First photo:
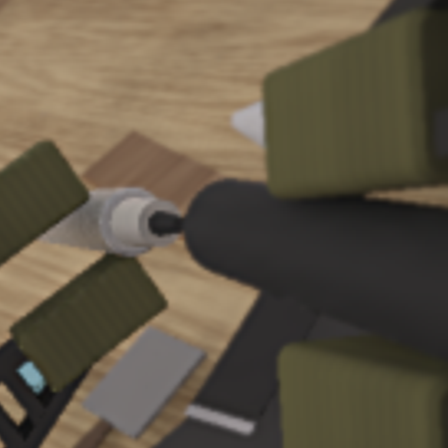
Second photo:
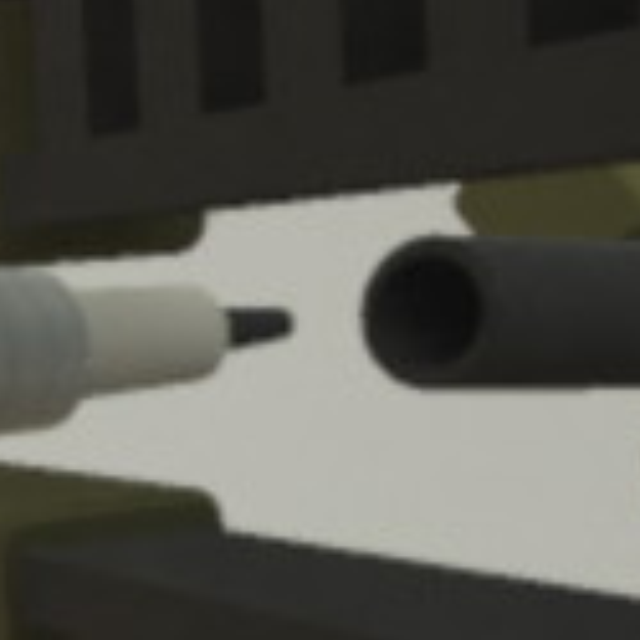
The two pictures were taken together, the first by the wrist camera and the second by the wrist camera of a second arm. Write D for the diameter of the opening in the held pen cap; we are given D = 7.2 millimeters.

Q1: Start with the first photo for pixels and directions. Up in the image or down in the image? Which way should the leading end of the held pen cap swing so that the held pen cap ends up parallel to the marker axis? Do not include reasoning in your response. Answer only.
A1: Down
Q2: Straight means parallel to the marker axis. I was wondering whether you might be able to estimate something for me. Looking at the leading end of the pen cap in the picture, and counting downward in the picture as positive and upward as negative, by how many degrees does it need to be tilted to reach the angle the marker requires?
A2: +4.9°
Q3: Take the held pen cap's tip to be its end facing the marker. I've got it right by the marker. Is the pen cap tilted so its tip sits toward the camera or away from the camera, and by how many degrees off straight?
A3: Tip toward the camera, 2.0°
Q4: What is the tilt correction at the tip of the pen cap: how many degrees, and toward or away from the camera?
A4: 2.0° away from the camera
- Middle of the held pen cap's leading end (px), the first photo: [227, 226]
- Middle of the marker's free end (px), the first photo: [180, 224]
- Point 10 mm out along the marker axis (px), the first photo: [215, 226]
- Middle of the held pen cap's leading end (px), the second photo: [426, 312]
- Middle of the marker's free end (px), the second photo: [281, 323]
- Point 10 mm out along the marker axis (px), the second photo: [406, 310]
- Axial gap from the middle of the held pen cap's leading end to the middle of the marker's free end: 12 mm
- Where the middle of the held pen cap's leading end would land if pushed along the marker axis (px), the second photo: [276, 328]
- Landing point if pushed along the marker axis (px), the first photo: [184, 224]
